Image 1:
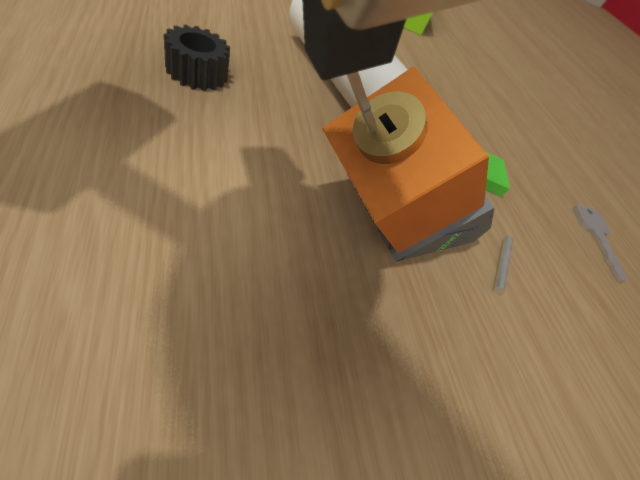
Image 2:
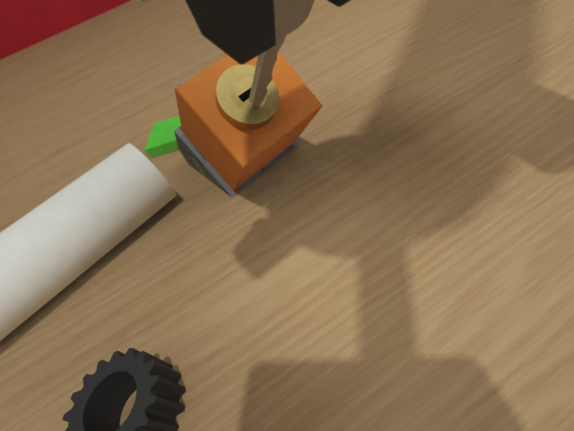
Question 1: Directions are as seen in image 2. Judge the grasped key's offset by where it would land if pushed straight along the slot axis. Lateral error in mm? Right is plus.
3.6 mm

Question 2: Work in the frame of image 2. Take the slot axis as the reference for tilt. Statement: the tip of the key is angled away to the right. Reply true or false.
true

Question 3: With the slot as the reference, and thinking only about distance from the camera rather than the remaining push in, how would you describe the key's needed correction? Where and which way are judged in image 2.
Further from the camera
